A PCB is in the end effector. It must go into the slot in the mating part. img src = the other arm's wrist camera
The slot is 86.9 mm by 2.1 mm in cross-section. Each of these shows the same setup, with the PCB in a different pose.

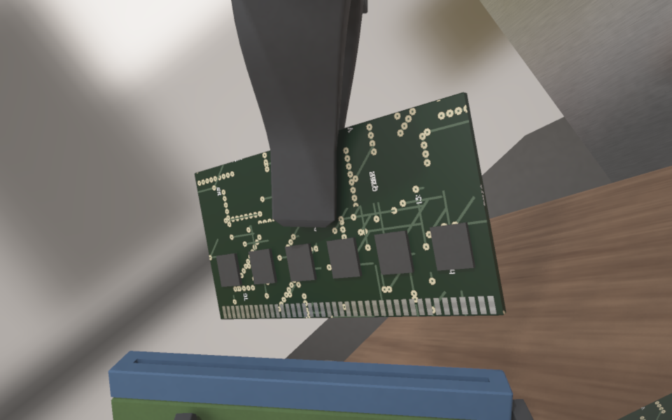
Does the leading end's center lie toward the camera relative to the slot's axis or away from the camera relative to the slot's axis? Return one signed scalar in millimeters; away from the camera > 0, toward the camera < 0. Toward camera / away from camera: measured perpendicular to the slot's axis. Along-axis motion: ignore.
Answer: 5.2

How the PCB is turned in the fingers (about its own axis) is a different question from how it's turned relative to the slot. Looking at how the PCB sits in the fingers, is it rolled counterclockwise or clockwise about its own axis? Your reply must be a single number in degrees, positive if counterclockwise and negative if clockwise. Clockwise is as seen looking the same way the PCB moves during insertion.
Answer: -30

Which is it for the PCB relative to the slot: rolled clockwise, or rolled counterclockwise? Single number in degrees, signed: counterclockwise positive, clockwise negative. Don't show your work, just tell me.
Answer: -31

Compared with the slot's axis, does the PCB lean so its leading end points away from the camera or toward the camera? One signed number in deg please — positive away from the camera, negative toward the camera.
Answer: -12
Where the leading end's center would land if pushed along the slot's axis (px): [334, 359]
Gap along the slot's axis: 11.3 mm

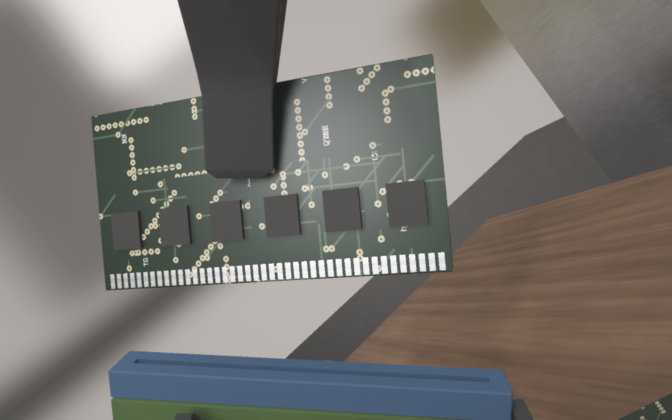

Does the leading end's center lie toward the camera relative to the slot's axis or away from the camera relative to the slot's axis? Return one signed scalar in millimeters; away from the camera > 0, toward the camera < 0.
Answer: -1.2

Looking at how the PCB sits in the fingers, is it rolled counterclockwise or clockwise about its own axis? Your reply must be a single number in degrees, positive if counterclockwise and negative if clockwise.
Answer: -21

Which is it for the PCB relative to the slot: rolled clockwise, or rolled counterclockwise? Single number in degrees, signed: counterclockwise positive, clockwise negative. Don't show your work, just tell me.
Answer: -11

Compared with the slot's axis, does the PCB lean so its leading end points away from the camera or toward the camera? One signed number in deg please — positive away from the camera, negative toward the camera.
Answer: -13
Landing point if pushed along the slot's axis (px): [264, 374]
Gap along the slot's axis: 23.4 mm

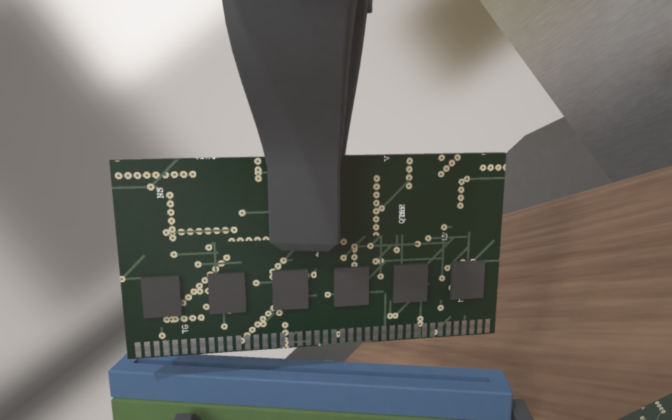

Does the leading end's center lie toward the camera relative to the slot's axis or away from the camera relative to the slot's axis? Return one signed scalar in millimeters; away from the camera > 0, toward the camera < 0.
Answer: -2.1

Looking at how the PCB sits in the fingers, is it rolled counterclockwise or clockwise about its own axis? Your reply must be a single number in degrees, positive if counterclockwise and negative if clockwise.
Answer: 15

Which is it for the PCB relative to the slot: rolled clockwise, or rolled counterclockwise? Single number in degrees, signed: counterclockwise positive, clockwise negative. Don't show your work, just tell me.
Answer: 15

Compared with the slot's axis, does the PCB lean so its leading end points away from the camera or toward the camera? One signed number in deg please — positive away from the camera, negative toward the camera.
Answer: 0
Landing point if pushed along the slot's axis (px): [320, 374]
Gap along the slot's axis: 7.6 mm

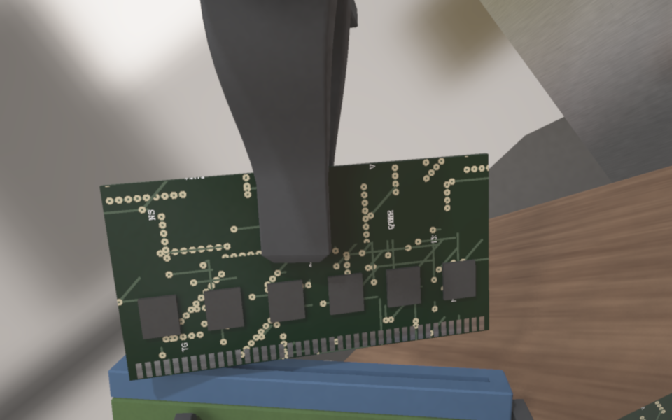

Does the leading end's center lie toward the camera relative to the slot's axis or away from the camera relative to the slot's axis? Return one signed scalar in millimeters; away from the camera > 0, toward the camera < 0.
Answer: -0.8

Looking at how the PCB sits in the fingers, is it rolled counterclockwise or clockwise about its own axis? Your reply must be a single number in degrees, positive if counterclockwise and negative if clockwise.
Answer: 16

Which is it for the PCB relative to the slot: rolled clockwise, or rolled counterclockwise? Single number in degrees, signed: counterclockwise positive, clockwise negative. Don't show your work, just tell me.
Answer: 16

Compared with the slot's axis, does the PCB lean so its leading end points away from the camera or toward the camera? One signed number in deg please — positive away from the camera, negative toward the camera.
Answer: 0
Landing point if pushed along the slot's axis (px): [319, 371]
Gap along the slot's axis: 4.8 mm
